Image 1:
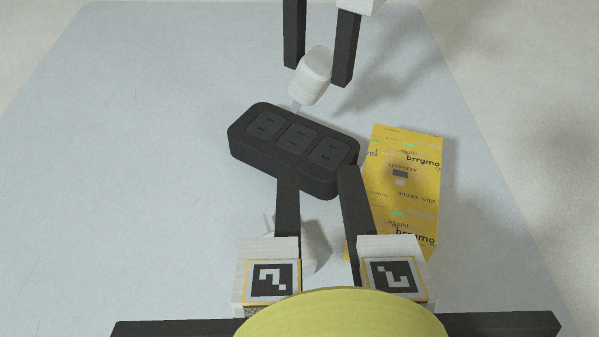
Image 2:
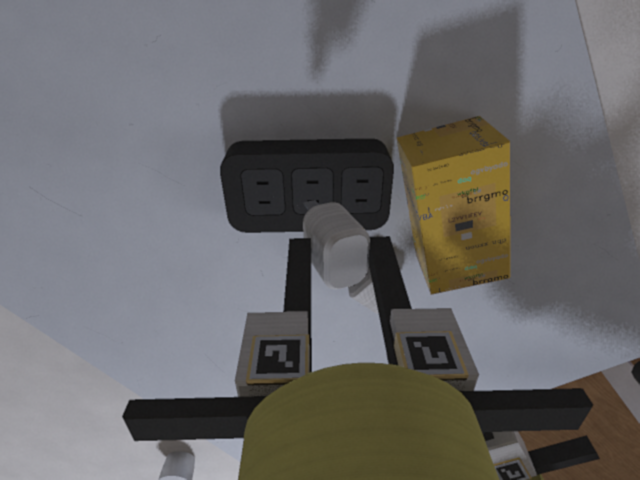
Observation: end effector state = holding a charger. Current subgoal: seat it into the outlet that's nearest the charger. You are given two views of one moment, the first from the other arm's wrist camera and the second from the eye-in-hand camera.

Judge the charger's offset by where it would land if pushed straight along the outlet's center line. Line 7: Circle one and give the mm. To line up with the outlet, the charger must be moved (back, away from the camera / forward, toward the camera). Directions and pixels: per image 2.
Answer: Back, away from the camera, 2 mm

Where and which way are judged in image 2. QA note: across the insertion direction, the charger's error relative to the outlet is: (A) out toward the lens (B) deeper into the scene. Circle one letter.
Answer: A

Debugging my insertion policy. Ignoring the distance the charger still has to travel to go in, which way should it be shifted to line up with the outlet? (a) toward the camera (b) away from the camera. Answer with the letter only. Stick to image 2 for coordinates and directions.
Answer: b

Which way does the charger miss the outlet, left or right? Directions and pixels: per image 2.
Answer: left

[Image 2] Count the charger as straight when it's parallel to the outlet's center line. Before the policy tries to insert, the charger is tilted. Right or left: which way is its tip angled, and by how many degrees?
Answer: Left, 21 degrees

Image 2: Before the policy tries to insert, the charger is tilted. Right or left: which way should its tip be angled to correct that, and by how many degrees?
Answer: Right, 21 degrees

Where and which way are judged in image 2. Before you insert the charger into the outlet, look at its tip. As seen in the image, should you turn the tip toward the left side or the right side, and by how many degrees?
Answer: The right side, 21 degrees
